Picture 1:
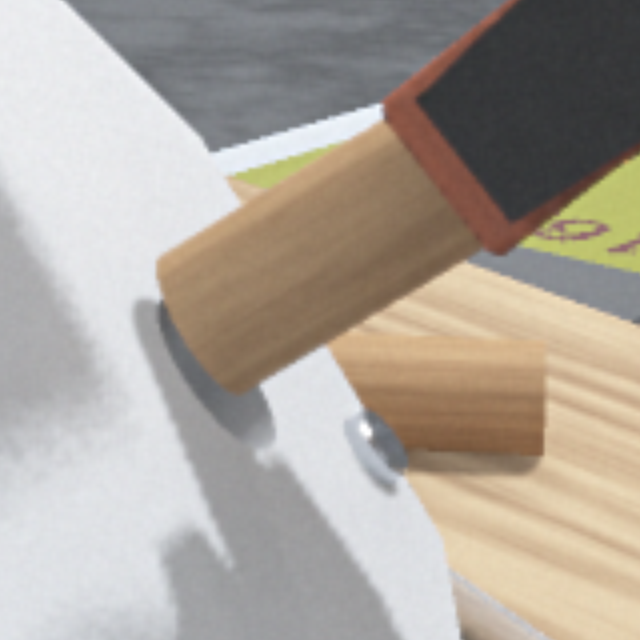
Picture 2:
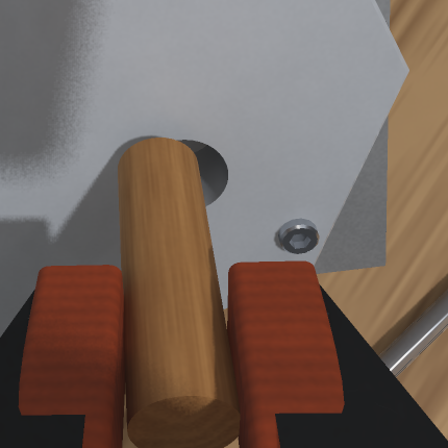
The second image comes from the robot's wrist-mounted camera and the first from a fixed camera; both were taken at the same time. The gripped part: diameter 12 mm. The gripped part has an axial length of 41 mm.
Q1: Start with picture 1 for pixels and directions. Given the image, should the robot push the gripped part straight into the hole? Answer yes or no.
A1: No. Swing the gripped part's tail end 4.7° toward the top of the picture and 2.6° to the near side, pivoting on its leading end. Move the gripped part 3.6 mm toward the bottom of the picture and 3.8 mm to the far side. Then push it straight in.
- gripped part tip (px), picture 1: (201, 324)
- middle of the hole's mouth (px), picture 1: (217, 372)
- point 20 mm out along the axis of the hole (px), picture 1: (423, 222)
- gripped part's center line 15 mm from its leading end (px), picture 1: (368, 222)
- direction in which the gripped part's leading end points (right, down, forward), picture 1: [-0.81, 0.53, 0.23]
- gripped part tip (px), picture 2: (157, 169)
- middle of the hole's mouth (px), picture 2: (183, 177)
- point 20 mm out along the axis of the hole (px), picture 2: (190, 269)
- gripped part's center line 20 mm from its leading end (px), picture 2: (168, 272)
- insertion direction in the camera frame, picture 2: [0.02, -0.55, 0.83]
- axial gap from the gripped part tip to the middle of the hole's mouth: 2.5 mm
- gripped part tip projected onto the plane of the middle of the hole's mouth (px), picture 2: (157, 159)
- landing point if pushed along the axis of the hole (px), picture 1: (175, 343)
